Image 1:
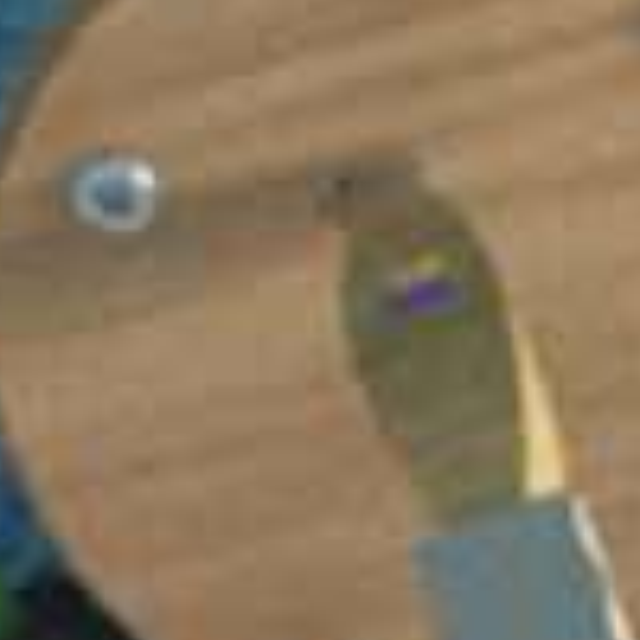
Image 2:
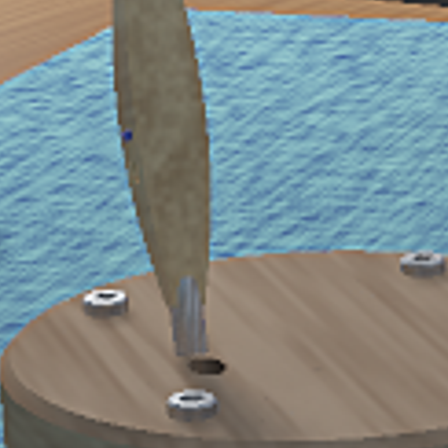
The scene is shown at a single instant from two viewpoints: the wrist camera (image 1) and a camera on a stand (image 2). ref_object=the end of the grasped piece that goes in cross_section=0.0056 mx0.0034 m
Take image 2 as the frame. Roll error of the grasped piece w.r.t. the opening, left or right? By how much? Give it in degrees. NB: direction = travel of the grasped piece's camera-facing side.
1° left
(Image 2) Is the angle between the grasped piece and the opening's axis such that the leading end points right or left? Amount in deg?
4° right
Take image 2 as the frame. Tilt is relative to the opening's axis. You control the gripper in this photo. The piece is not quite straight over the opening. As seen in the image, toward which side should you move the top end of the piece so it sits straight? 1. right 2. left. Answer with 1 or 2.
1
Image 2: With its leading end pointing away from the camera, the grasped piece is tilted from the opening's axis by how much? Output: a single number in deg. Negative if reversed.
-16
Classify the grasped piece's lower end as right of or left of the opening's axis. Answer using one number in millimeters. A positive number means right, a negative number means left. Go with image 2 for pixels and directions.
-1.5
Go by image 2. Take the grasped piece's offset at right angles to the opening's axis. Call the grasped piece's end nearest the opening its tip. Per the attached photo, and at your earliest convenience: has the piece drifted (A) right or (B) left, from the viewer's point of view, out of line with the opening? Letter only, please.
B
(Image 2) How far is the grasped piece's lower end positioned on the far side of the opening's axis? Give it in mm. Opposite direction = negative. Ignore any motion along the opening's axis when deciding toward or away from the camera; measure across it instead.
+1.6
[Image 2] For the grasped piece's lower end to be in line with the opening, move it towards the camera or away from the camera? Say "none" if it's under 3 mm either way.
none
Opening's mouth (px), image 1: (368, 201)
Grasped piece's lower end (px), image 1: (390, 185)
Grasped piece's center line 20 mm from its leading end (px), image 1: (436, 335)
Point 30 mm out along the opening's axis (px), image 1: (285, 488)
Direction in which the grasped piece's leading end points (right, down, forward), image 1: [-0.15, -0.55, 0.82]
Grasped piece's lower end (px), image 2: (192, 354)
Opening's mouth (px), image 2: (206, 366)
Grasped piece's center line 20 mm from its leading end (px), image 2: (167, 161)
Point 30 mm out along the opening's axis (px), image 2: (191, 79)
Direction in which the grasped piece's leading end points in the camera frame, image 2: [0.12, 0.97, 0.19]
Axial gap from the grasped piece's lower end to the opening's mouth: 0.9 mm
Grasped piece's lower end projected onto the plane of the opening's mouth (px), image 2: (192, 362)
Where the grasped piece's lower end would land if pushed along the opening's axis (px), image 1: (392, 178)
